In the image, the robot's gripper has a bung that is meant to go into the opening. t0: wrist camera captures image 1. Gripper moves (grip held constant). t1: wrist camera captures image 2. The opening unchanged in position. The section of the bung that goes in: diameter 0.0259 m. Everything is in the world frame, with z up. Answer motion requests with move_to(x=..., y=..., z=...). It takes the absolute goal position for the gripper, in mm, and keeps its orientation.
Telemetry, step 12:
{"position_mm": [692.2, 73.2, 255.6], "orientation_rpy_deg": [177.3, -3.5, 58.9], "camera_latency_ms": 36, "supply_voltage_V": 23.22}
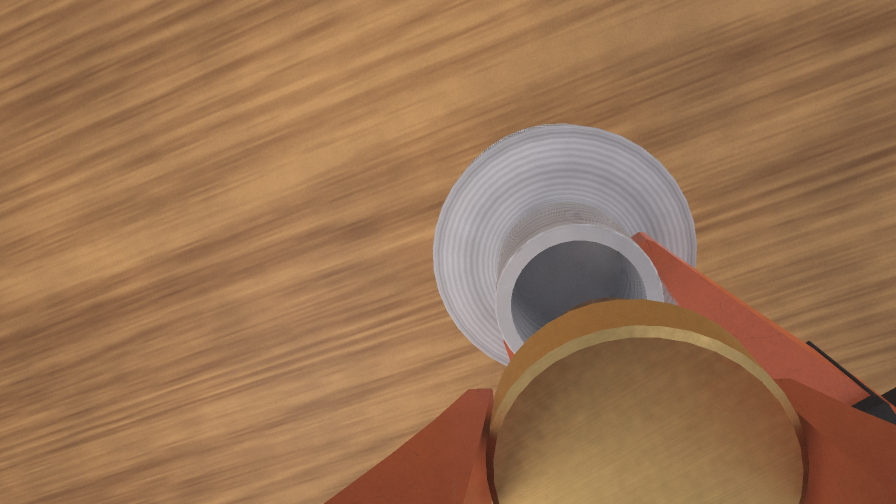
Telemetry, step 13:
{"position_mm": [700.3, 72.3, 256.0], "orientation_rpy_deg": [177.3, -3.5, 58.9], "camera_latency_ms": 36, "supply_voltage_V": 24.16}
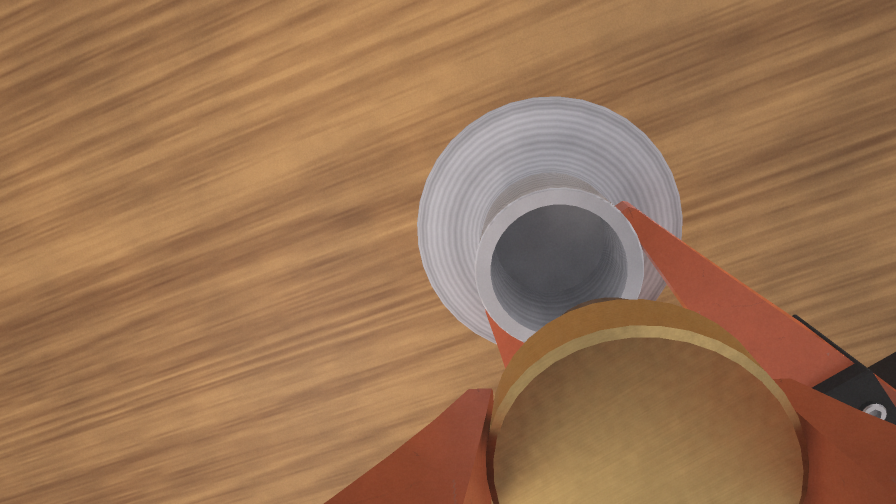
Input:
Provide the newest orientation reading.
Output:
[177.3, -3.5, 58.9]
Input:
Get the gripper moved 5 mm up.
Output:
move_to(x=700.3, y=72.3, z=261.0)
